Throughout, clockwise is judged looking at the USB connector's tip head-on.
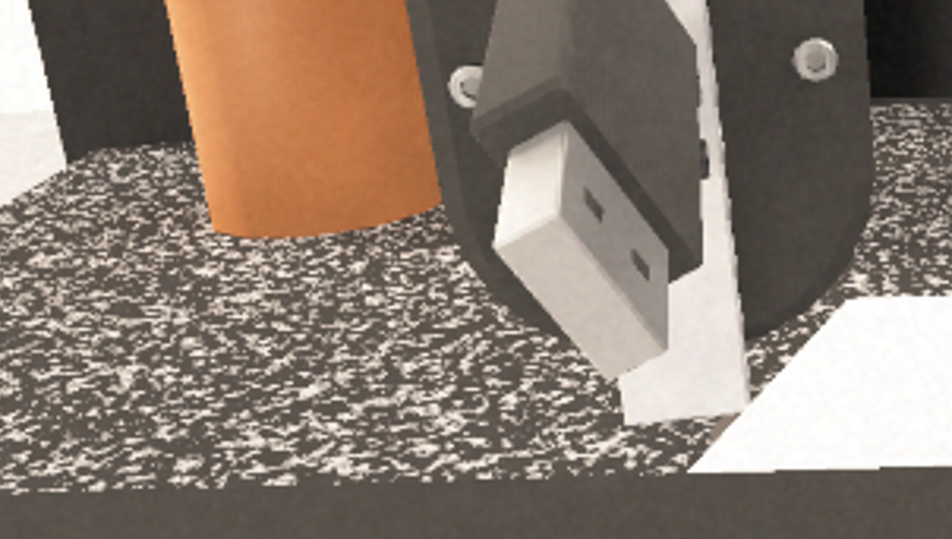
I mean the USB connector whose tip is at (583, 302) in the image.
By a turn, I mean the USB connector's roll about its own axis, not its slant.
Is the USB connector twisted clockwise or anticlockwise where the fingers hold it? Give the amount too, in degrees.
25.8° anticlockwise
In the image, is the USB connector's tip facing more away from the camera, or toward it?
Toward
